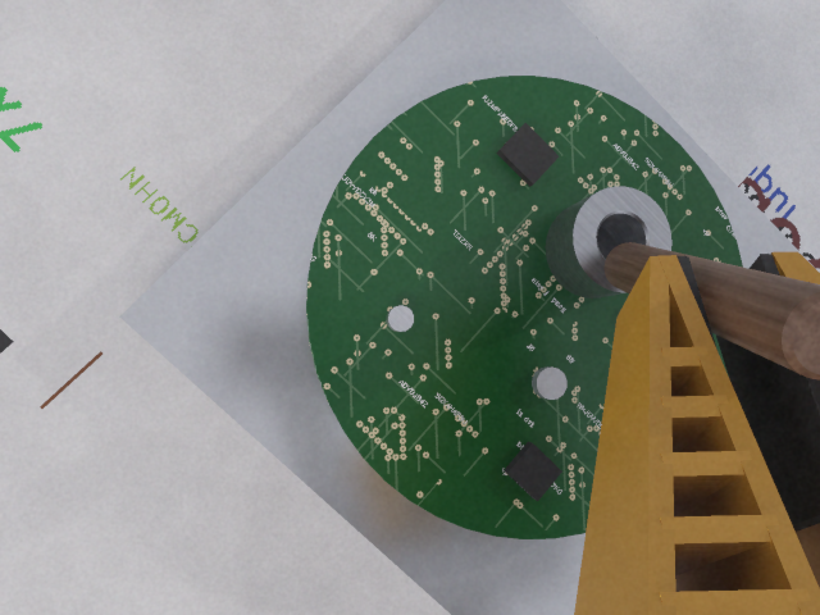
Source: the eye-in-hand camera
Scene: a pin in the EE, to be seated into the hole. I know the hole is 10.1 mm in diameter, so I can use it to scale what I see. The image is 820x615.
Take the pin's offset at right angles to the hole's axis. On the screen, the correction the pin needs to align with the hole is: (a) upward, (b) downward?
(a) upward

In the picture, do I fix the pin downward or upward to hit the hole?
Fix it upward in the picture.

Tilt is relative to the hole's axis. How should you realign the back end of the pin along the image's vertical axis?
Tilt it up

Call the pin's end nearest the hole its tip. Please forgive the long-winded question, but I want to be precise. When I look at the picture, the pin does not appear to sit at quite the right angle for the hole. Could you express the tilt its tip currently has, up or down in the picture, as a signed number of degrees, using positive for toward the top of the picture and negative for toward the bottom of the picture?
+11°

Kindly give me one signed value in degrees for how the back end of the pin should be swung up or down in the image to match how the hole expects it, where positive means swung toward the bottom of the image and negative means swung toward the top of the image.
-11°

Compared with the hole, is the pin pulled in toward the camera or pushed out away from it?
Pulled in

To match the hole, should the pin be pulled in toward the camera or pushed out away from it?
Pushed out

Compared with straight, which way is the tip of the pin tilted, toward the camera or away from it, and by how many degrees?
Away from the camera, 15°
